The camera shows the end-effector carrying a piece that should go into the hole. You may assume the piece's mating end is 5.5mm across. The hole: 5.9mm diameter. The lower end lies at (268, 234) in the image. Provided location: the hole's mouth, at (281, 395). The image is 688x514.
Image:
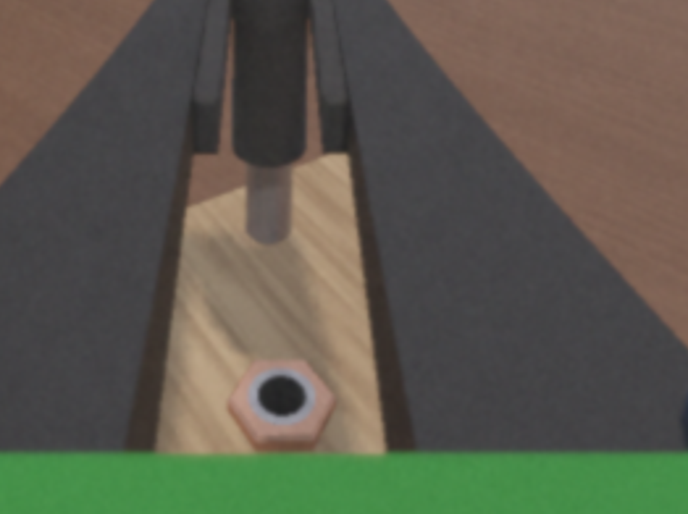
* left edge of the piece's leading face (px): (252, 234)
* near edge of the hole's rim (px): (281, 417)
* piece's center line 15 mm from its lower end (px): (269, 113)
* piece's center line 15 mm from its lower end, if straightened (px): (271, 114)
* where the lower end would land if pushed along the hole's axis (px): (264, 387)

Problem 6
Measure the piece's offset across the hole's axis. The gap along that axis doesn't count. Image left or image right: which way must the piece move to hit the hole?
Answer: Image right

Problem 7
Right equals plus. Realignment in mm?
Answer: 2.0 mm

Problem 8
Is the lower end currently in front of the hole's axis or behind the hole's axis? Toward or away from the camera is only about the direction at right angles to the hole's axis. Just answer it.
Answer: behind

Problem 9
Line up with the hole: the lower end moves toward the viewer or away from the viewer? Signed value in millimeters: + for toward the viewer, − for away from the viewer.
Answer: +1.1

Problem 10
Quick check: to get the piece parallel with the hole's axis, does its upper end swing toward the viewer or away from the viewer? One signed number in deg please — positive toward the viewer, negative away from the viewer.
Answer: +1
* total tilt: 1°
